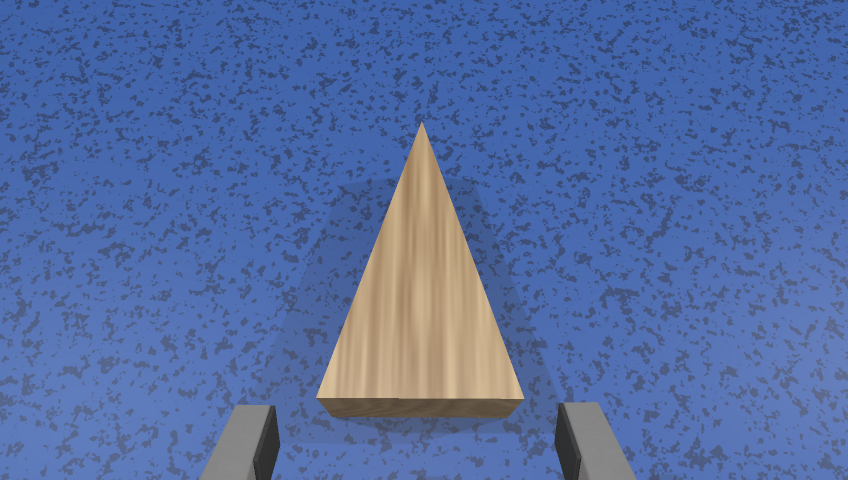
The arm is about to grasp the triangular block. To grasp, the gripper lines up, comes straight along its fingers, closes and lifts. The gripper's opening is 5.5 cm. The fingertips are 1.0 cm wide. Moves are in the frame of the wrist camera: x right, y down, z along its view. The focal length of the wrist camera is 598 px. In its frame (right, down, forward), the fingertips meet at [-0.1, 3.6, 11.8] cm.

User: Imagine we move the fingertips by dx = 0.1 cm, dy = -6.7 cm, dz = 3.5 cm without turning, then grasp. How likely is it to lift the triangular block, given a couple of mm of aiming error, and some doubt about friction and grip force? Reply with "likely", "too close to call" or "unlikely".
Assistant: unlikely
